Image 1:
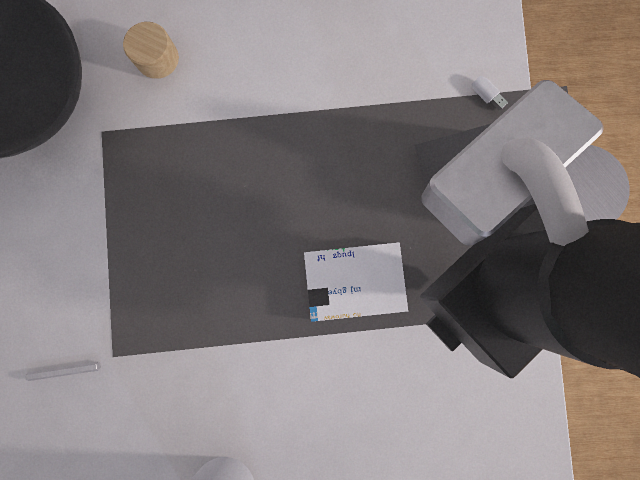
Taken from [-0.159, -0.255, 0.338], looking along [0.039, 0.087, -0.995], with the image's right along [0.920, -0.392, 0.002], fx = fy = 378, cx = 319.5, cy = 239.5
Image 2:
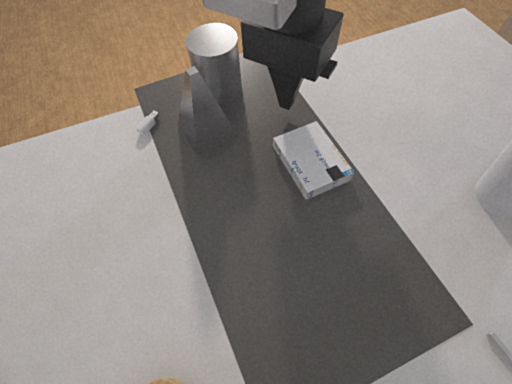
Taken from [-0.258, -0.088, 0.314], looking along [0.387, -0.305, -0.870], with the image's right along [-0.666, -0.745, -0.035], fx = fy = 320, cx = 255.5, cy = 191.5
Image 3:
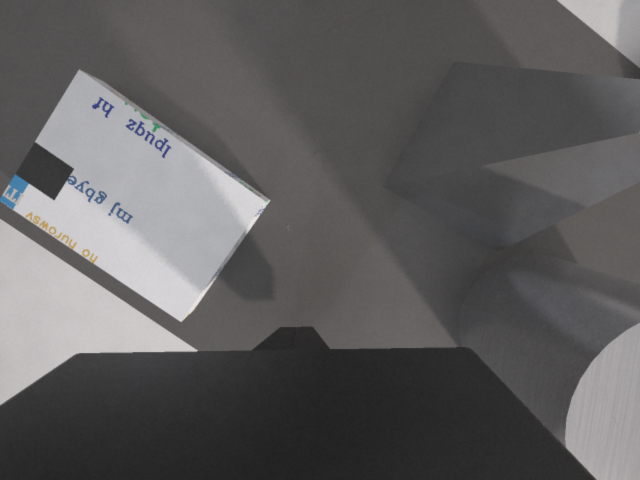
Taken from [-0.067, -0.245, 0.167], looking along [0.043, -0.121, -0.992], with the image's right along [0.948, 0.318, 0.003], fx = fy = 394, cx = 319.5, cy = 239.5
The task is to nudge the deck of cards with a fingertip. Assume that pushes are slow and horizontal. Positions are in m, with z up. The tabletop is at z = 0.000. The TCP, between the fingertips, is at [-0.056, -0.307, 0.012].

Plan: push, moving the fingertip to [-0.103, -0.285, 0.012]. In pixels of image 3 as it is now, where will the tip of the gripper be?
[201, 255]

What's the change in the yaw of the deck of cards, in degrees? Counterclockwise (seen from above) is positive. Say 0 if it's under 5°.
0
